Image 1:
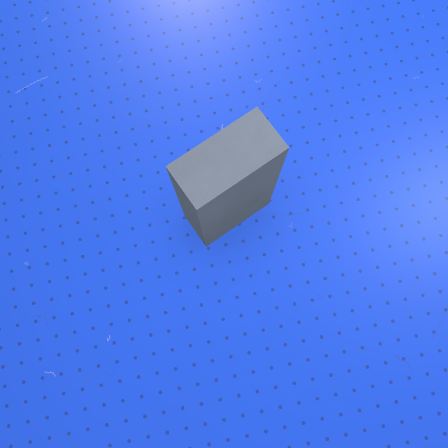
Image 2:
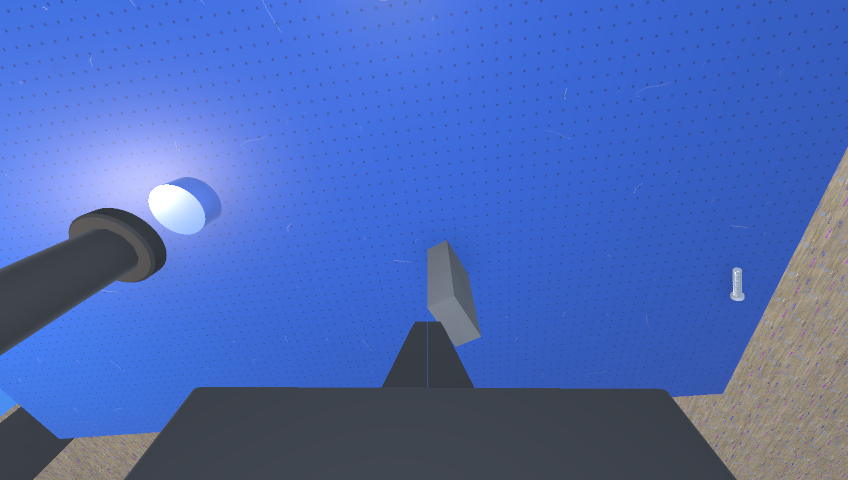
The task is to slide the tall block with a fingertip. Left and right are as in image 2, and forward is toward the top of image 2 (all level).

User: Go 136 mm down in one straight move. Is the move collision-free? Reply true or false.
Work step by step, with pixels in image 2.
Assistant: Path of the gripper's tip: (427, 324) to (427, 215)
Height above the table: 202 mm to 67 mm
Nothing is in the way.
Answer: true
